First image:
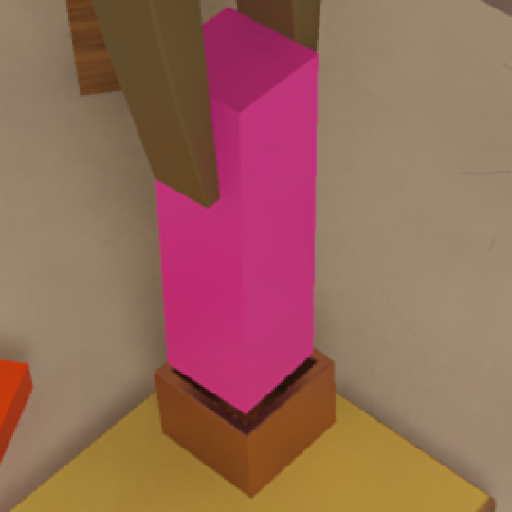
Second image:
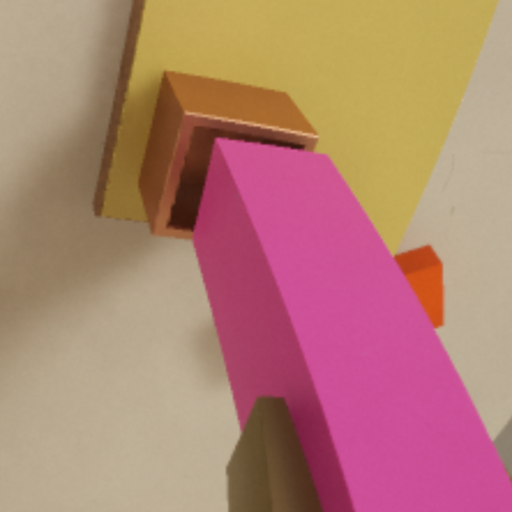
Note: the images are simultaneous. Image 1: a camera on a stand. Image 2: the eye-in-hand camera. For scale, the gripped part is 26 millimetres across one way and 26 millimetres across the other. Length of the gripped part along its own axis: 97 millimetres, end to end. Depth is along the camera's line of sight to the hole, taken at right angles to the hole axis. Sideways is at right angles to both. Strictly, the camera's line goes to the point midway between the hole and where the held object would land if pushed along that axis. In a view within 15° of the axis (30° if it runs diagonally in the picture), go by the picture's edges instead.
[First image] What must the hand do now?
Swing the gripped part's rear end 2° to the left, pivoting on its tip. Turn it 3° clockwise, as seen from its rear end. Move the gripped part 0.8 mm to the right and 3.8 mm away from the viewer. Then slide it straight in.
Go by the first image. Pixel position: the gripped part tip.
(240, 357)
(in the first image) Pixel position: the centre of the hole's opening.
(244, 365)
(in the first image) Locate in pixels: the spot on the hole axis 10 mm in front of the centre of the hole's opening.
(242, 340)
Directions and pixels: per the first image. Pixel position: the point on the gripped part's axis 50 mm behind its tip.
(237, 215)
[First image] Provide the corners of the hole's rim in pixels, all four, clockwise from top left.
(172, 370), (243, 312), (316, 361), (246, 422)
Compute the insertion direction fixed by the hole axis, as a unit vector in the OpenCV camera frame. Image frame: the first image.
[0.00, 0.73, 0.68]
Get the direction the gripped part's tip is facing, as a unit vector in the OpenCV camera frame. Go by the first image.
[-0.04, 0.74, 0.67]
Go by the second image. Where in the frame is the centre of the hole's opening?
(235, 186)
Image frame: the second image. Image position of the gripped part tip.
(259, 197)
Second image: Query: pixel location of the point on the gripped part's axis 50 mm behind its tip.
(322, 345)
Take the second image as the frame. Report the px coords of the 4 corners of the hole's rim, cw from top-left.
(195, 127), (302, 146), (269, 240), (168, 226)
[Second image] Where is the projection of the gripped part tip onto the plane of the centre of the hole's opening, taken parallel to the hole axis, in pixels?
(250, 180)
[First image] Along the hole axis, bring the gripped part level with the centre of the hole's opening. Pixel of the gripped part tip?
(242, 377)
